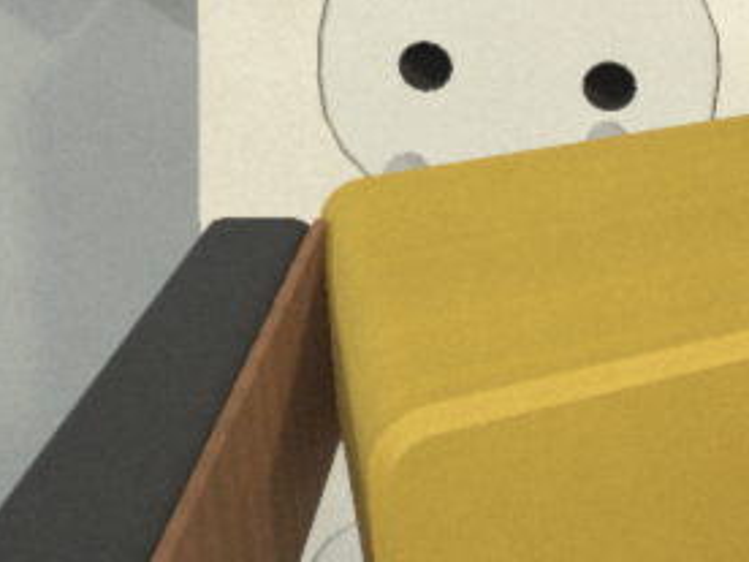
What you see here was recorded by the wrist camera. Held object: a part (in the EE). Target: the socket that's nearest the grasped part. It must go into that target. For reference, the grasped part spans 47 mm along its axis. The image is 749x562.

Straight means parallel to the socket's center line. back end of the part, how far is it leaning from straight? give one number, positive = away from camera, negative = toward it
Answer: -10°

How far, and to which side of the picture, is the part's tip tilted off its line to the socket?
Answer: 20° to the left

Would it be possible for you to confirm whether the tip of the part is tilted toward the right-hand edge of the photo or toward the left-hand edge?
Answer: It is tilted toward the left-hand edge.

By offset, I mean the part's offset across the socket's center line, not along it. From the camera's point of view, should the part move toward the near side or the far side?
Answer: Toward the near side.

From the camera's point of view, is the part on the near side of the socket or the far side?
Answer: The far side.

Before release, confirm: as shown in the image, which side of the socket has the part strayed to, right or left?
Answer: Right

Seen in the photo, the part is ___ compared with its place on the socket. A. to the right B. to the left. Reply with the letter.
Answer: A

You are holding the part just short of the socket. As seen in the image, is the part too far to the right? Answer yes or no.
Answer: Yes

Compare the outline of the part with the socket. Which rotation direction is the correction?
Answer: Clockwise
